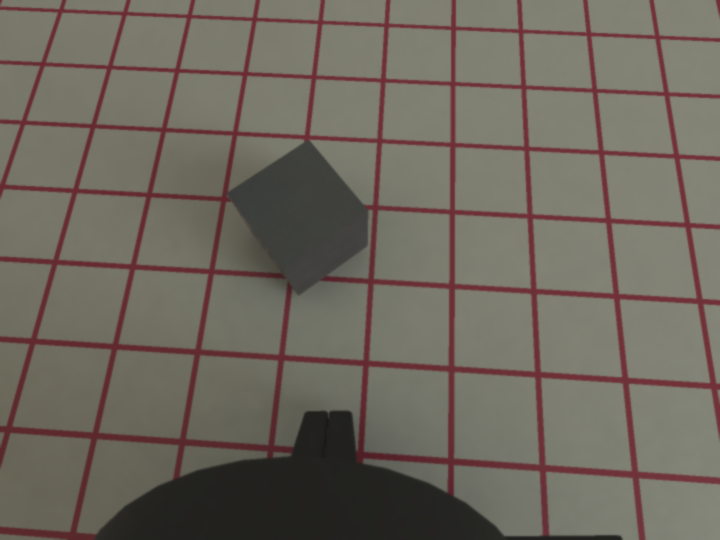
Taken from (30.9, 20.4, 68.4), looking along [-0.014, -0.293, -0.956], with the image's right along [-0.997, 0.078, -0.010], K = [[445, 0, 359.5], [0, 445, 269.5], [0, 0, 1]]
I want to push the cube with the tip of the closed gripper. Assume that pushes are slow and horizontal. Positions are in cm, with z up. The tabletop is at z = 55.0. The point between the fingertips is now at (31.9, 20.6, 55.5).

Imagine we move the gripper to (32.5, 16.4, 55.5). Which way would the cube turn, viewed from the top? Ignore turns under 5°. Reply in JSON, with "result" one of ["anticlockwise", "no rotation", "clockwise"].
{"result": "clockwise"}

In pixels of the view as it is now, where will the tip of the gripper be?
(303, 273)

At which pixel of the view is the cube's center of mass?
(303, 222)

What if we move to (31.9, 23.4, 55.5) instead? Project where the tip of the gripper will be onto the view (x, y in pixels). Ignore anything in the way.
(334, 532)
